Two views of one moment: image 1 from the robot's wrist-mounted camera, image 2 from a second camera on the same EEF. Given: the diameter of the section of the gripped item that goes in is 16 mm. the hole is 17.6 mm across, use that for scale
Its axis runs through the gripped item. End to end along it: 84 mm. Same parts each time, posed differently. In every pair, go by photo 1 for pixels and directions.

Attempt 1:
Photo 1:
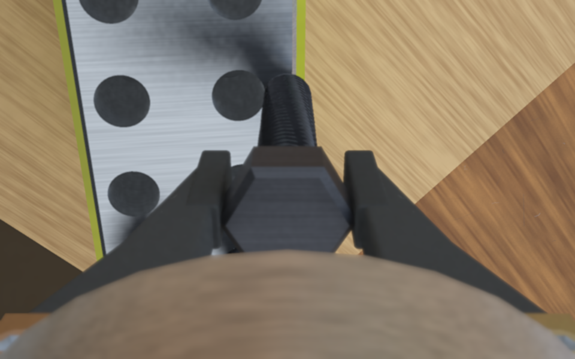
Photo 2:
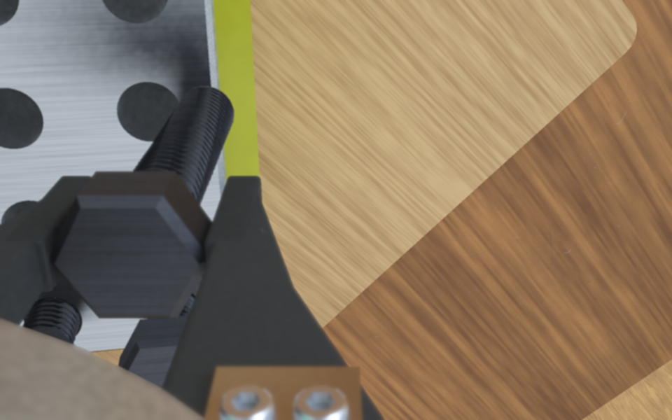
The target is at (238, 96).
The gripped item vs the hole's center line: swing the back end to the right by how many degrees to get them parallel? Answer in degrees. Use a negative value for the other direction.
8
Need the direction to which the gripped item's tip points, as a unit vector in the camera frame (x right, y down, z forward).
[0.00, -0.44, 0.90]

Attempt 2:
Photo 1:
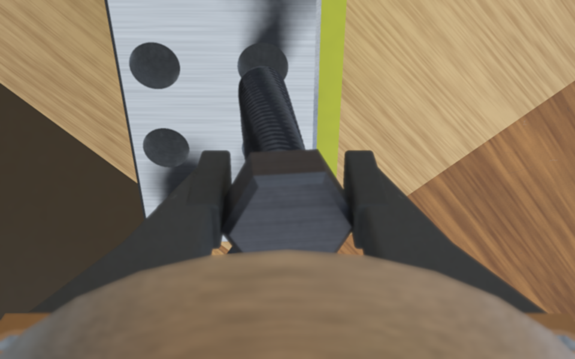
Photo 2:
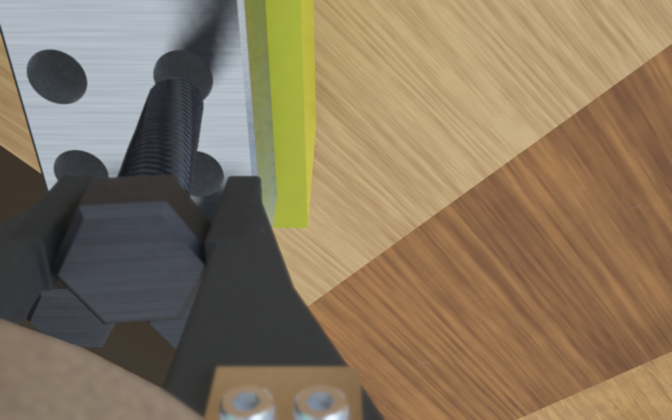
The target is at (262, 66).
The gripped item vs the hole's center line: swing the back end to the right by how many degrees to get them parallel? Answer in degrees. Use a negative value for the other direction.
-6
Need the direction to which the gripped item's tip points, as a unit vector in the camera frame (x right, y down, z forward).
[-0.11, -0.48, 0.87]
